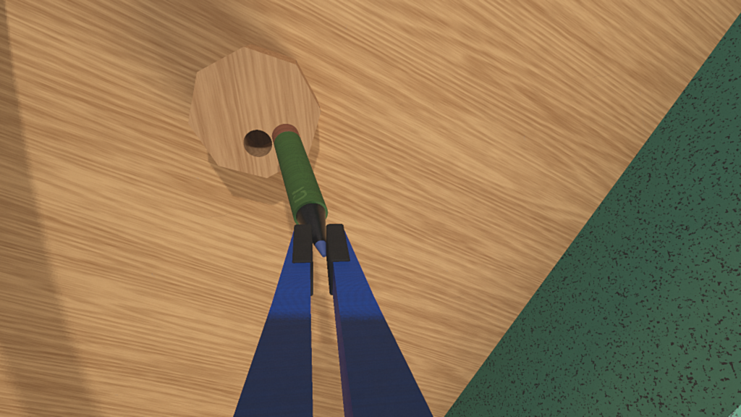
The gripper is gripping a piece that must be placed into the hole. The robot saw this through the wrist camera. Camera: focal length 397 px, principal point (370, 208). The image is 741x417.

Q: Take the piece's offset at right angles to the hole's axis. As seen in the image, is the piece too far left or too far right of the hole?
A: Too far right

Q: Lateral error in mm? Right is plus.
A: 22.3 mm

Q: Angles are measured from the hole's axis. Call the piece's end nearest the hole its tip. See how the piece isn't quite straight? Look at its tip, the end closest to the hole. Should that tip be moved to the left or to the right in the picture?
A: Right

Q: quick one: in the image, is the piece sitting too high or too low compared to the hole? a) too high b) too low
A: a

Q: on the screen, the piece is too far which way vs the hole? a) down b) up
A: b

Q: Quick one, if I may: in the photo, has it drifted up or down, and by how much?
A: Up, 15.1 mm

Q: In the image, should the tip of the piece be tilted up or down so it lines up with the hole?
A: down
